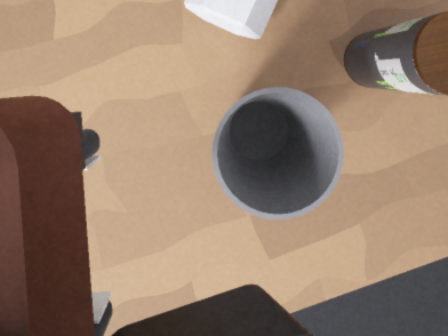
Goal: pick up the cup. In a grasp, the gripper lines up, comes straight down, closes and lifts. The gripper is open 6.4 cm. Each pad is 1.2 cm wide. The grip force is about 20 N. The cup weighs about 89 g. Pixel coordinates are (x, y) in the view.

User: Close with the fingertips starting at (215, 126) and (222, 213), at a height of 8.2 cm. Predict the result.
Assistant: A finger hits the cup on the way in.
